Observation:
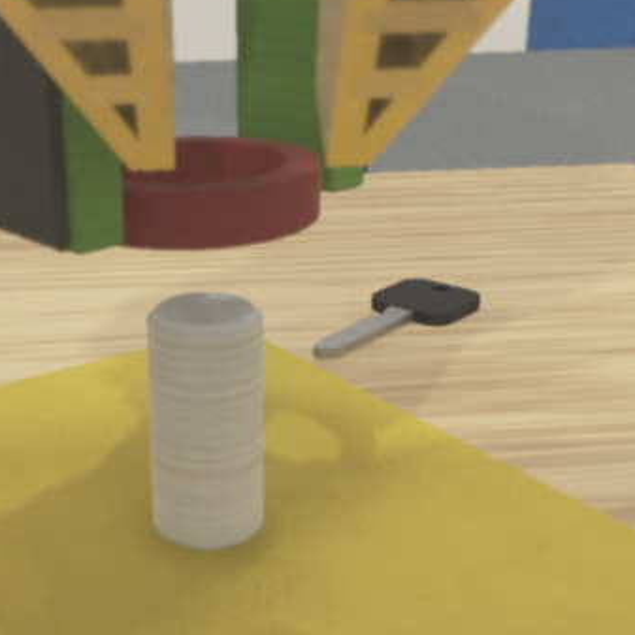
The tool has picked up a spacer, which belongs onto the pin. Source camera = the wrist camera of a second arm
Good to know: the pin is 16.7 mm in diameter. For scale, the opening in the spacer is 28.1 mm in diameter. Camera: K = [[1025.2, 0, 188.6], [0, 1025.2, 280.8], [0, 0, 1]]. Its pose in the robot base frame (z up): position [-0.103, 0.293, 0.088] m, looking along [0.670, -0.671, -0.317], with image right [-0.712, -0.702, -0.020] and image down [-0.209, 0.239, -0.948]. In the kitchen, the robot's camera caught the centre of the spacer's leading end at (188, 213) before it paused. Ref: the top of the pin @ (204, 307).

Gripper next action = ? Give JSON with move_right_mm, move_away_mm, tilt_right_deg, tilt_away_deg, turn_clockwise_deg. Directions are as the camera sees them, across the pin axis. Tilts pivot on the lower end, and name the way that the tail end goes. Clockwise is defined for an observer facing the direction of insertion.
{"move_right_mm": 2.1, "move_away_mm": -3.3, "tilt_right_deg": 0, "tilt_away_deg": 0, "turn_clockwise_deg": 0}

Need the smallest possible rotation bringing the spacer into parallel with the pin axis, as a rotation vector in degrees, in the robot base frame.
[0, 0, 0]

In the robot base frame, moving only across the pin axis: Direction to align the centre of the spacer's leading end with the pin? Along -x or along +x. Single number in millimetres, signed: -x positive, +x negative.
3.8

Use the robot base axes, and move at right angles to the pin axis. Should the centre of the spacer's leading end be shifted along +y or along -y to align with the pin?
+y

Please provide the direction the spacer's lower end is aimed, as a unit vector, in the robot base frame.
[0.00, 0.00, -1.00]
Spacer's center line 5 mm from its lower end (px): (187, 178)
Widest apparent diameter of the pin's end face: 97 px
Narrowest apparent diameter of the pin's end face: 33 px
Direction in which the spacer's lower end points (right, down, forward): [0.02, 0.95, 0.32]
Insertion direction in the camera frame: [0.02, 0.95, 0.32]
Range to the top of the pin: 14.5 cm
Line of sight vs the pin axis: 70°
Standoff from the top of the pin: 12.9 mm
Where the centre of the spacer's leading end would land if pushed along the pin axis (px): (189, 300)
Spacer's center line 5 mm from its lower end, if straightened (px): (187, 178)
